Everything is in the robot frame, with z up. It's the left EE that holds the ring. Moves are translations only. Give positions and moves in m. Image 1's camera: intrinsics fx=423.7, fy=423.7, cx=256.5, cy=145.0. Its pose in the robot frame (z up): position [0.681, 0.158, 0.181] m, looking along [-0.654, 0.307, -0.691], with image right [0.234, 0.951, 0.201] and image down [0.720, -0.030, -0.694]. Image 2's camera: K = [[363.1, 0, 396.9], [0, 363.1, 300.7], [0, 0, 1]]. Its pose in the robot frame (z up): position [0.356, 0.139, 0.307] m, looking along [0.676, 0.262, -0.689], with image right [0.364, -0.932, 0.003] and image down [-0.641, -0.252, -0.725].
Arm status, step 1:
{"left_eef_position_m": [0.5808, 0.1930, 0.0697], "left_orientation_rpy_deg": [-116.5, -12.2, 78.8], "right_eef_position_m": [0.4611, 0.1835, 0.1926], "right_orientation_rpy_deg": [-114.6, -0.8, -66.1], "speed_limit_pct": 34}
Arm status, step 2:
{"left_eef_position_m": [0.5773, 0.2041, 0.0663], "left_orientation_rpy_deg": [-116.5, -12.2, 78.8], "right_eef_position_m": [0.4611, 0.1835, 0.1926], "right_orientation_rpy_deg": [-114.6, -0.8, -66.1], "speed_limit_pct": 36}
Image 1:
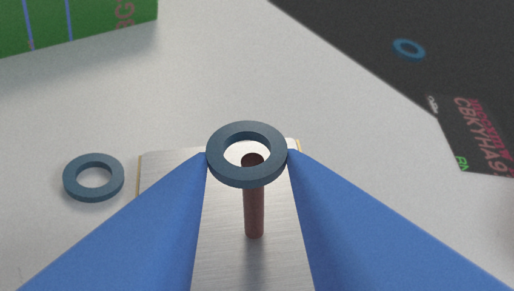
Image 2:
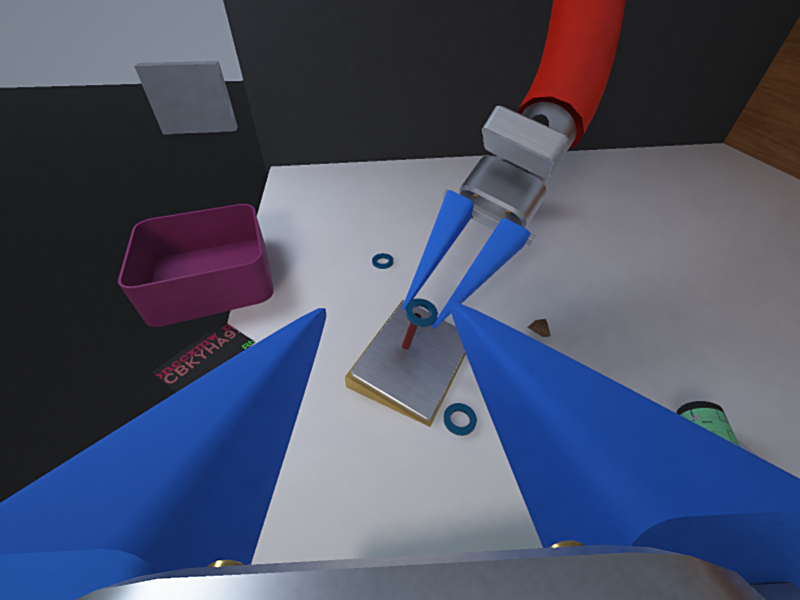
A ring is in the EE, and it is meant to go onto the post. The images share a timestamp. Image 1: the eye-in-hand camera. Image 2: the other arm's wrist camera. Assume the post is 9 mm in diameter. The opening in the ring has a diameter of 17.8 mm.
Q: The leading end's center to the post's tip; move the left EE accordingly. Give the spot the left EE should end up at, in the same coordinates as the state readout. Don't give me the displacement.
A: [0.5761, 0.2072, 0.0627]
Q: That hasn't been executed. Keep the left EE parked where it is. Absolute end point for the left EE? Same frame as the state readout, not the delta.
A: [0.5773, 0.2041, 0.0663]
